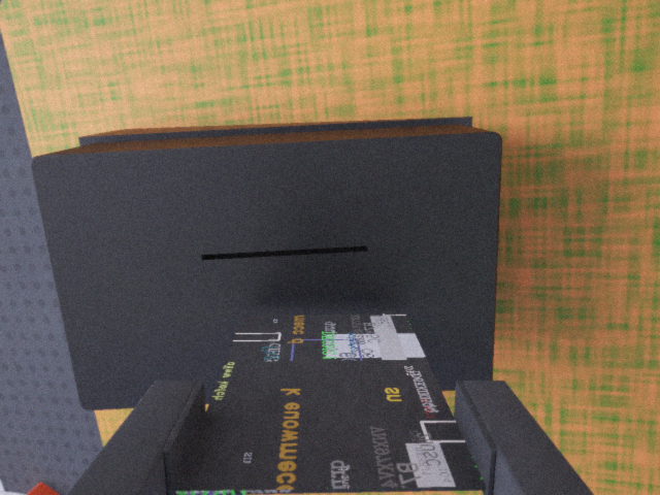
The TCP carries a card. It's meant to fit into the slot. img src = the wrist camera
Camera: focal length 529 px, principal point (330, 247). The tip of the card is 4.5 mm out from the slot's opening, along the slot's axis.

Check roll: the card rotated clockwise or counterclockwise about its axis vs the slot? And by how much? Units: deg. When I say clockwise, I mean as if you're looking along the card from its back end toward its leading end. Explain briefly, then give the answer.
Across its leading end, its midline runs from (246, 316) to (401, 315)
Matched to the slot, that would run from (247, 320) to (401, 311)
So it's rolled about 3° clockwise
So: 3° clockwise
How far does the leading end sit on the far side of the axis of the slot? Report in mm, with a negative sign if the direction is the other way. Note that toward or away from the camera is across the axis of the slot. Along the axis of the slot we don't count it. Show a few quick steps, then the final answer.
Leading end at (324, 315), slot at (285, 253)
Gap along the axis ≈ 4.5 mm
Pushed straight in, it lands at (324, 310)
Its miss has a component of 54.7 px away from the camera
Scale that way ≈ 2.82 px/mm
Offset = 54.7 / 2.82 = 19.4 mm
So: 19.4
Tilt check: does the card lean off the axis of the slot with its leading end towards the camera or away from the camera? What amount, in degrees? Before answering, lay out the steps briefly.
If it were straight, the card would be seen about 24° from end-on
It's seen about 21° from end-on
Its back end leans 24 - 21 = 3° towards the camera, so its leading end points away from the camera
So: 3° away
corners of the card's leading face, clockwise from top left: (246, 315), (401, 313), (401, 316), (246, 317)
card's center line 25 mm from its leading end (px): (325, 346)
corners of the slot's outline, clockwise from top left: (202, 254), (367, 245), (367, 251), (203, 260)
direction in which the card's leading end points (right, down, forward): [-0.03, -0.23, 0.97]
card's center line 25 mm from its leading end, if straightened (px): (325, 351)
